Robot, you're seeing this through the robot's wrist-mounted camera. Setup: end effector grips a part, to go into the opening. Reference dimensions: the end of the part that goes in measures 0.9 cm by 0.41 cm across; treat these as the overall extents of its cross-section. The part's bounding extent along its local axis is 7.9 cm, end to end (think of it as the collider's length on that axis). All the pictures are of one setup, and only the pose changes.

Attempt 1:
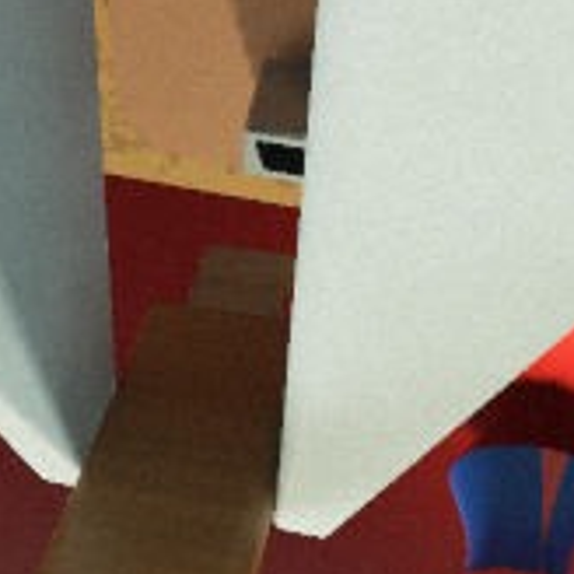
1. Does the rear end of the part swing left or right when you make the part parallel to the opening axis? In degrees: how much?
3.2° right

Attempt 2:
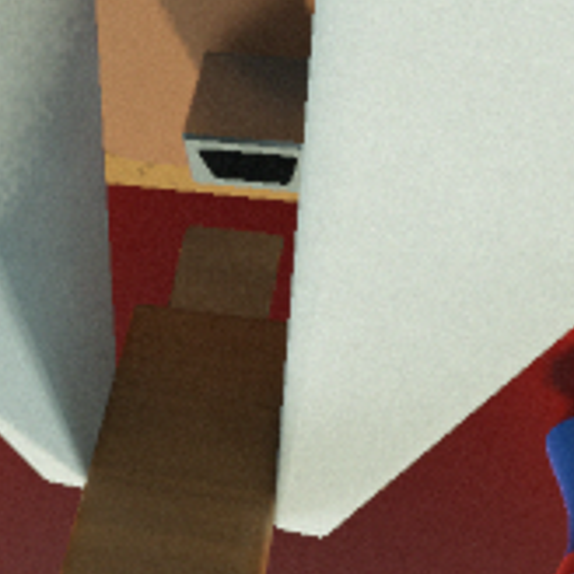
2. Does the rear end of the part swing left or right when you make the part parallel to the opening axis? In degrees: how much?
1.4° left

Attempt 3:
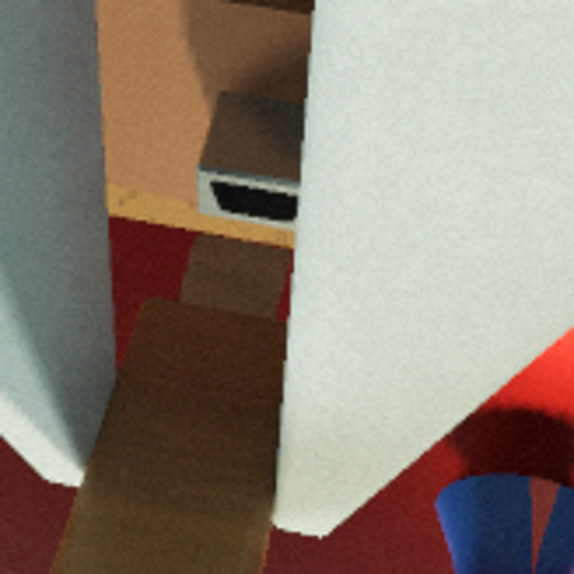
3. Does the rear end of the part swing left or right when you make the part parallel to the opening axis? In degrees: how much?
0.0°

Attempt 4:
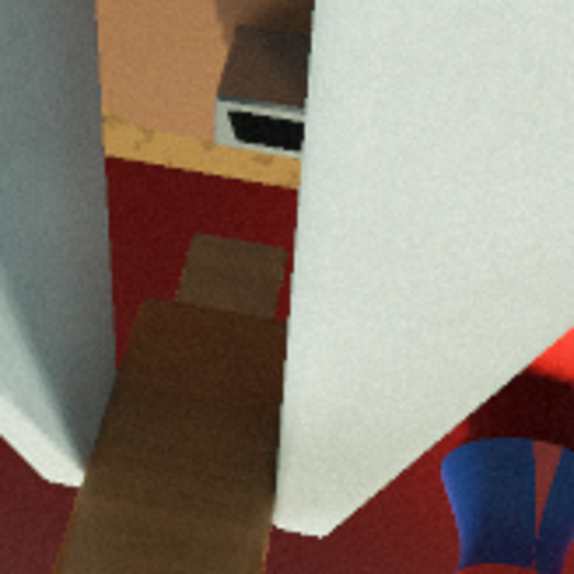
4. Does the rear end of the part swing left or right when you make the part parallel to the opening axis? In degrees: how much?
0.7° left

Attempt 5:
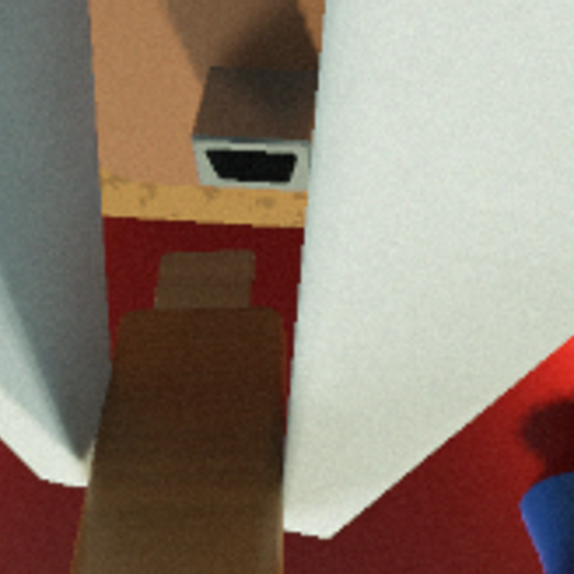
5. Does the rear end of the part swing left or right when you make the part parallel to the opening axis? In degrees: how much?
5.4° left

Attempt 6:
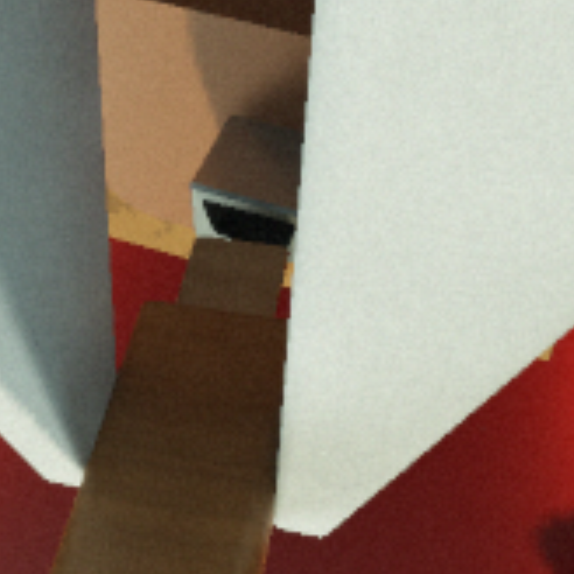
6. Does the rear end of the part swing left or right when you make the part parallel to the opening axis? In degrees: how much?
10.6° left

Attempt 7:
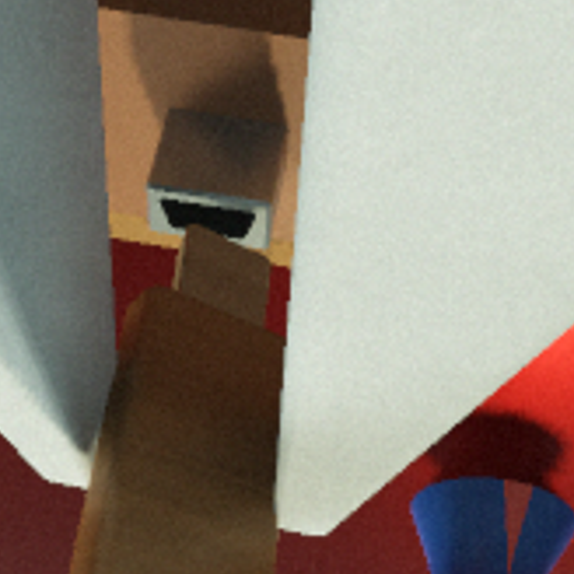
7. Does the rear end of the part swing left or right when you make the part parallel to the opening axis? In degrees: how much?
4.6° left
